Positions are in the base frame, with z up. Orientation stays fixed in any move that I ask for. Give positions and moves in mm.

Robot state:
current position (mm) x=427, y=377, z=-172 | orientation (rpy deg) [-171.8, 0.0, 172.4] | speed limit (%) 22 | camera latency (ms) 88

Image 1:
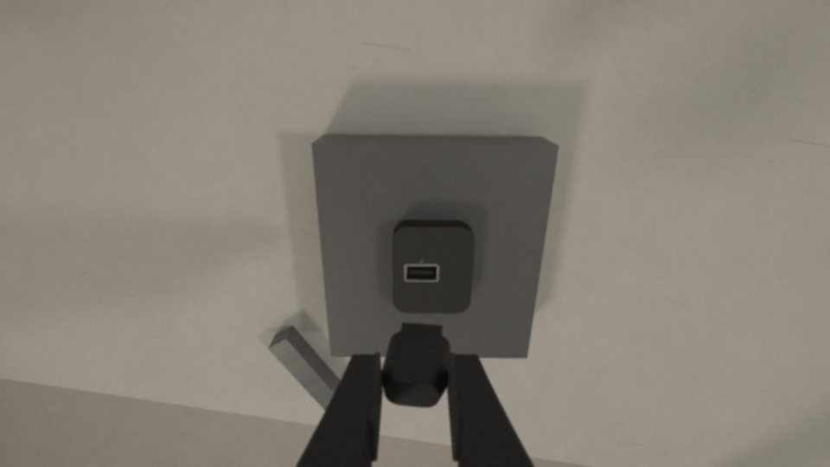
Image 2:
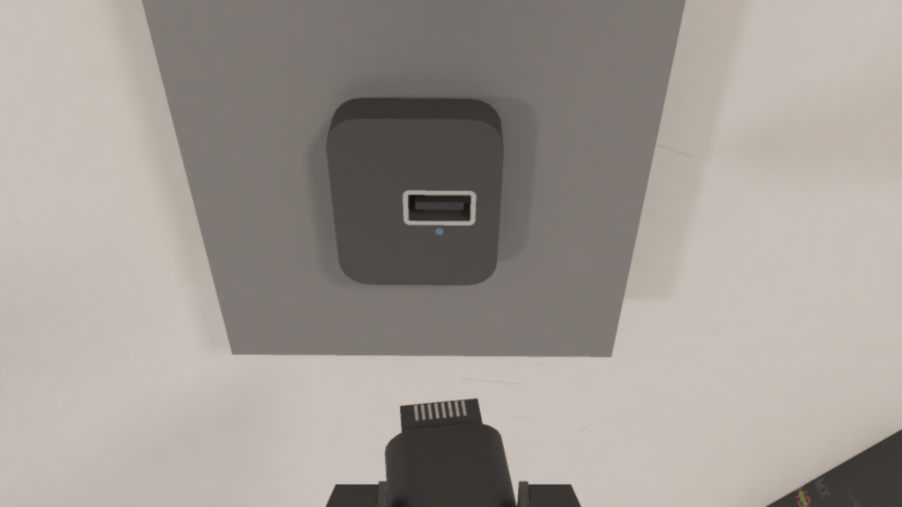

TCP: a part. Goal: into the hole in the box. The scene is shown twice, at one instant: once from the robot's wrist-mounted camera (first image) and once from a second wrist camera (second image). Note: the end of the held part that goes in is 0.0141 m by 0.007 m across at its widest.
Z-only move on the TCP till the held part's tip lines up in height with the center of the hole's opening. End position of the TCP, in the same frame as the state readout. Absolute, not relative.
x=427, y=377, z=-227

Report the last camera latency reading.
88 ms

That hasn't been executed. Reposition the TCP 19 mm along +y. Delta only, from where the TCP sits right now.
x=0, y=19, z=0
